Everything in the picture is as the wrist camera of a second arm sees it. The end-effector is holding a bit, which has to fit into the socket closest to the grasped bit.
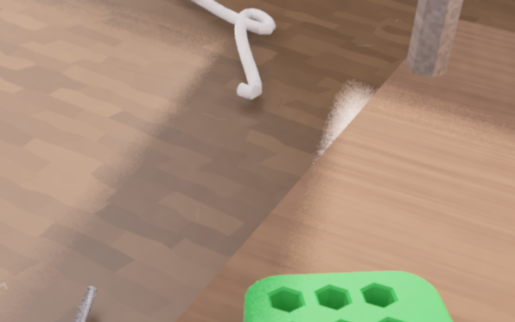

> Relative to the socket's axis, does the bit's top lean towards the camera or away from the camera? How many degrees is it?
Towards, 1°

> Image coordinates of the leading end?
(425, 70)

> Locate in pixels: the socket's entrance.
(378, 295)

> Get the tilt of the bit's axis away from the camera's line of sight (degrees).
66°

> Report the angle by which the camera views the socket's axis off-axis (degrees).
52°

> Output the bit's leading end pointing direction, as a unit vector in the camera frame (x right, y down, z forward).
[-0.10, 0.78, 0.61]

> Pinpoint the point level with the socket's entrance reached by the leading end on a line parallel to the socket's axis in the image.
(379, 296)

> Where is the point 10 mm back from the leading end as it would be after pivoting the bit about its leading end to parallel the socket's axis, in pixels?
(434, 24)

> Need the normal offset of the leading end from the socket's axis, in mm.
0.7 mm
